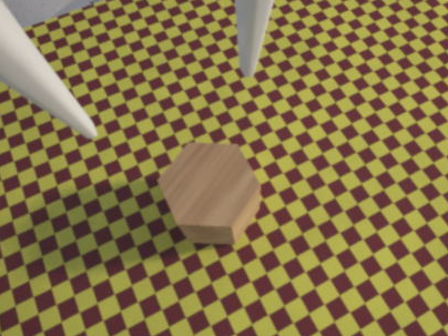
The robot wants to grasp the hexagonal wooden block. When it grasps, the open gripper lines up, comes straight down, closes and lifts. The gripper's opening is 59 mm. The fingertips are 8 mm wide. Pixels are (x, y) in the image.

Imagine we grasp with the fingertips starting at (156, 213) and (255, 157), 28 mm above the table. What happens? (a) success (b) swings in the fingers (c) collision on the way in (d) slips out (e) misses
a
